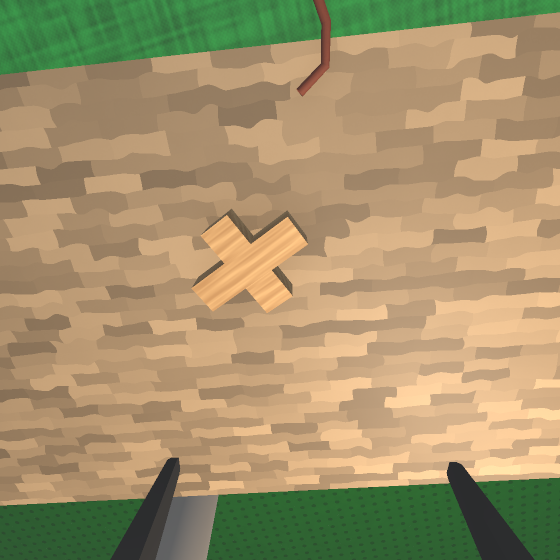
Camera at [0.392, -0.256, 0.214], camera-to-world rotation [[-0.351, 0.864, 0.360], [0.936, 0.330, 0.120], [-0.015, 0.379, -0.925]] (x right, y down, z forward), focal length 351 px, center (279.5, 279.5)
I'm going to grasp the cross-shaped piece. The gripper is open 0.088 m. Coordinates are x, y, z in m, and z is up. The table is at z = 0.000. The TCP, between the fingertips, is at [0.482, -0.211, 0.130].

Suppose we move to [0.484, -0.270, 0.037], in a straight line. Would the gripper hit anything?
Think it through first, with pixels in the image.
Path of the gripper's tip: [313, 465] to [201, 294]
Height above the table: 0.130 m to 0.037 m
Nothing is in the way.
Answer: No.
